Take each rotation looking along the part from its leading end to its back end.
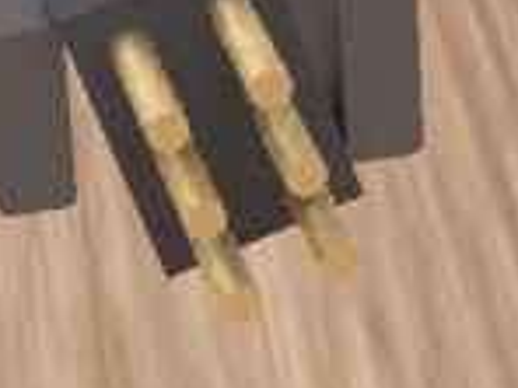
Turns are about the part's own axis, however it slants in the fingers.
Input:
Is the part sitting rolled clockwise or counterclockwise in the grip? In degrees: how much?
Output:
Counterclockwise, 17°

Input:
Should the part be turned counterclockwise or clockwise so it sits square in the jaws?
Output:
Clockwise
